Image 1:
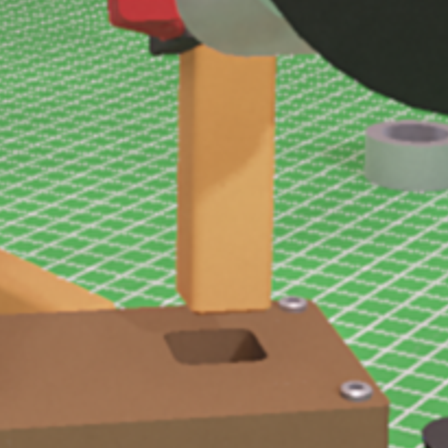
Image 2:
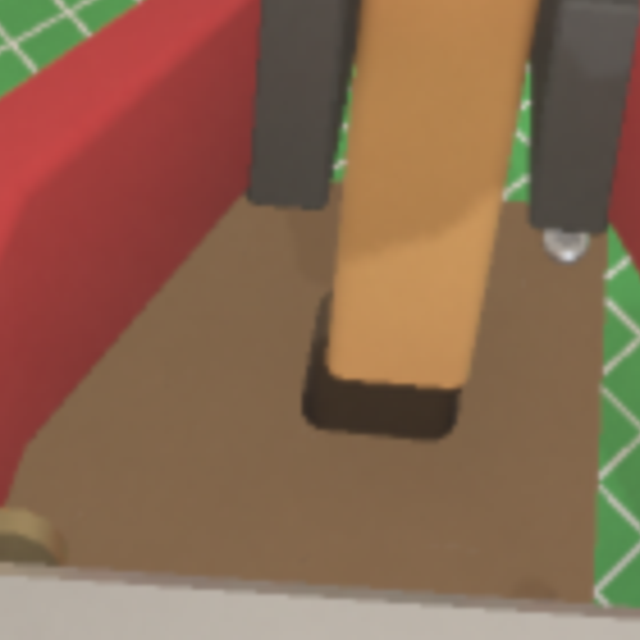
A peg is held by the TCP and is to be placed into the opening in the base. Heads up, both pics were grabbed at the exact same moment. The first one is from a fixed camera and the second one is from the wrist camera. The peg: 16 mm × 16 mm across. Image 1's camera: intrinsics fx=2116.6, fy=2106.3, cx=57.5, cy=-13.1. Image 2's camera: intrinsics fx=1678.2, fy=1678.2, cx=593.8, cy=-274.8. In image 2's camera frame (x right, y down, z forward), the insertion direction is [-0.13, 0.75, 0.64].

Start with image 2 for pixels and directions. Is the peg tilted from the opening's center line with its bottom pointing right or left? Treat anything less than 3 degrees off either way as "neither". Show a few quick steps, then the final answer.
Bottom at (402, 323)
50 mm back along its center line: (443, 37)
If it were straight, that would be at (434, 51)
The difference has a component of 7.6 px right
At about 10.39 px/mm, that's 7.6 / 10.39 = 0.7 mm
Its rear end leans asin(0.7 / 50) = 1° that way, so its bottom points left
=> neither
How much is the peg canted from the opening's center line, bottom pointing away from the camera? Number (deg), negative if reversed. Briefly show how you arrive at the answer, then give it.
Bottom at (402, 323)
50 mm back along its center line: (443, 37)
If it were straight, that would be at (434, 51)
The difference has a component of 15.3 px farther from the camera
At about 8.27 px/mm, that's 15.3 / 8.27 = 1.9 mm
Its rear end leans asin(1.9 / 50) = 2° that way, so its bottom points closer to the camera
=> -2
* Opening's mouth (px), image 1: (215, 346)
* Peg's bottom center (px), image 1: (222, 302)
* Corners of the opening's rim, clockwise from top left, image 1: (160, 332), (249, 327), (271, 360), (178, 366)
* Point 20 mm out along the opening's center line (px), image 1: (216, 249)
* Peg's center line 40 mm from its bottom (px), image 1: (226, 103)
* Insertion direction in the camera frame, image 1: [0.00, 0.98, 0.20]
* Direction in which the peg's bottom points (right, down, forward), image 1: [0.00, 0.99, 0.16]
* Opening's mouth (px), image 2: (386, 361)
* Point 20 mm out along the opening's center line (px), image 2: (396, 269)
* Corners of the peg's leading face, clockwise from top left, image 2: (349, 265), (467, 276), (458, 385), (334, 374)
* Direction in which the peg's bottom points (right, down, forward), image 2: [-0.15, 0.77, 0.61]
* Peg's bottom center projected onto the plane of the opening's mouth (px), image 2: (398, 363)
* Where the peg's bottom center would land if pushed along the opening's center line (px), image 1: (222, 345)
